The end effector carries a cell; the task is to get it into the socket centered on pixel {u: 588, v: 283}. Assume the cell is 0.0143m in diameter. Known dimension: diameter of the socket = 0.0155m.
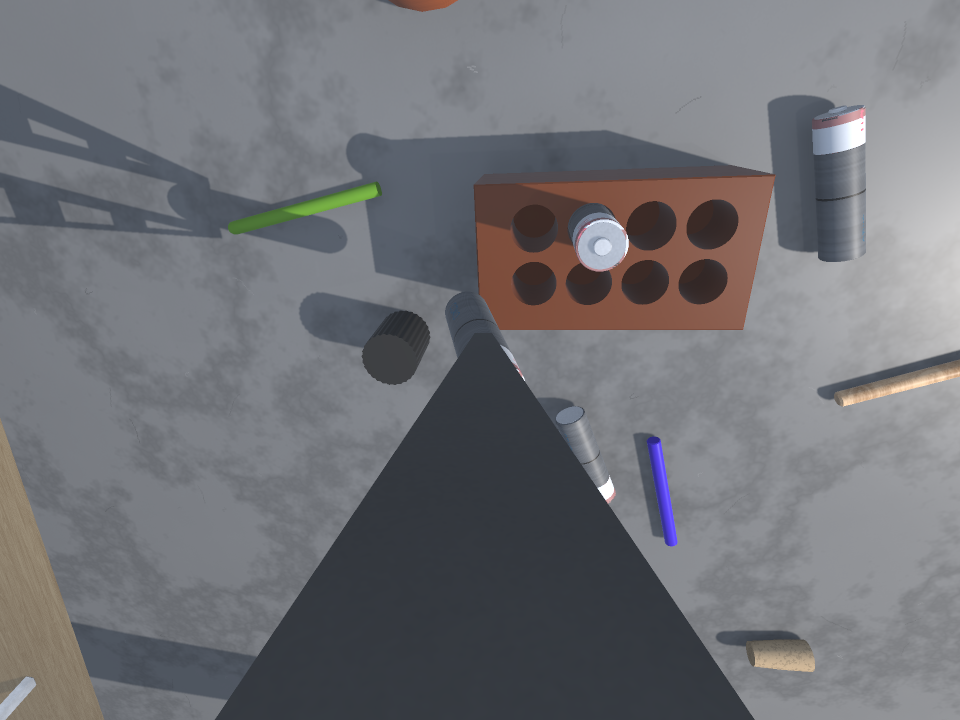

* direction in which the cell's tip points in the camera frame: [-0.18, -0.47, 0.86]
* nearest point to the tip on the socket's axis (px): (592, 294)
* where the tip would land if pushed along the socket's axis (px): (470, 300)
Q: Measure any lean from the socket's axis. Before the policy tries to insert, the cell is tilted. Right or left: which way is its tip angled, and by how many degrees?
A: Left, 16 degrees
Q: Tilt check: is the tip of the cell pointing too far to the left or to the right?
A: left
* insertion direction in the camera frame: [0.10, -0.44, 0.89]
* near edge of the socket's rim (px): (590, 260)
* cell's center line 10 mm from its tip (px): (471, 323)
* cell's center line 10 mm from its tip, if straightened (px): (462, 322)
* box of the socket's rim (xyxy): [565, 261, 612, 304]
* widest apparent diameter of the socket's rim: 47 px
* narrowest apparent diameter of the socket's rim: 43 px
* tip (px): (466, 311)
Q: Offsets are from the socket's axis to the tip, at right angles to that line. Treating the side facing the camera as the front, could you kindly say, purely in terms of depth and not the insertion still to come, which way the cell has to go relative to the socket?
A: Toward the front
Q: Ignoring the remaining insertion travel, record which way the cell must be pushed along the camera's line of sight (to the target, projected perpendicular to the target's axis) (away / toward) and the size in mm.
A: Toward, 7.2 mm
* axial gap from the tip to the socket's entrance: 11.4 mm
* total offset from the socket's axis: 41.1 mm
